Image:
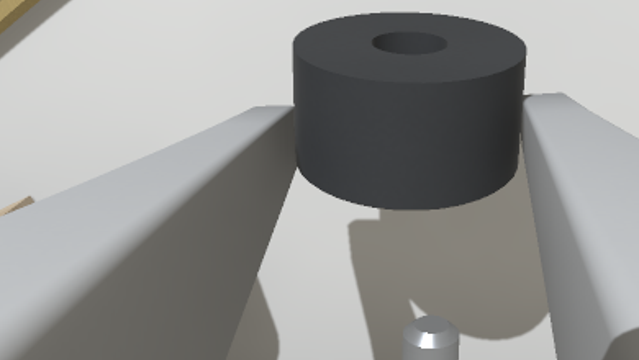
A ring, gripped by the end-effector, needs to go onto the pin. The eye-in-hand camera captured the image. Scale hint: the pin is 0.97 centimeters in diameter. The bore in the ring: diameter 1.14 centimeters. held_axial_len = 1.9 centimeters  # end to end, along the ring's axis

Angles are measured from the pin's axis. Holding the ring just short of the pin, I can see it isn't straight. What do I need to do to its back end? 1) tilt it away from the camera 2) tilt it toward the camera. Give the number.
1
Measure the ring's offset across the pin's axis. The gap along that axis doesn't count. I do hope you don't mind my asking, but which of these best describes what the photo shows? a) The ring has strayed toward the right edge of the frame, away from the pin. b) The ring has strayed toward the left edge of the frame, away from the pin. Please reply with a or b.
b
